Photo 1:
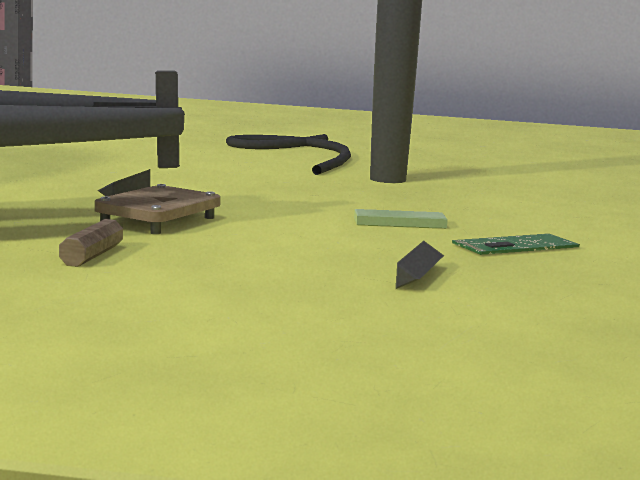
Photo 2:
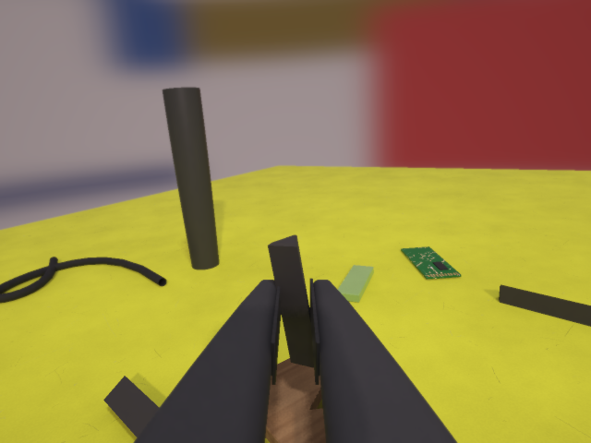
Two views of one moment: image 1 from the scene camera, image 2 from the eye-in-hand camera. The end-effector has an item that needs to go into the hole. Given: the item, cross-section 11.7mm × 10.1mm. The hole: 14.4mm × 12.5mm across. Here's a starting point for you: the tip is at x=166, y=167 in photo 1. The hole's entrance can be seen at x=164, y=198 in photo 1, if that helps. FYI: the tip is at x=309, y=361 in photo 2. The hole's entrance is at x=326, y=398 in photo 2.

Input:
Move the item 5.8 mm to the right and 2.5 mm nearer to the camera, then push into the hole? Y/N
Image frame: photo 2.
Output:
No. Swing the item's tail end 5.6° to the right, pivoting on its tip. Twist it 35.9° anticlockwise, as seen from its tail end. Then make that move, and guide it straight in.
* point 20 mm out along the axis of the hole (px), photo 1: x=165, y=159
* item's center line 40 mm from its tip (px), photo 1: x=164, y=87
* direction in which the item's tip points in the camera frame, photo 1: [0.01, 0.99, 0.14]
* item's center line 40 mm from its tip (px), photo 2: x=291, y=263
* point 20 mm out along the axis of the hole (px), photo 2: x=324, y=352
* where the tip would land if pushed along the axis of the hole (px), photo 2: x=311, y=394
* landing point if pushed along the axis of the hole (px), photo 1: x=165, y=196
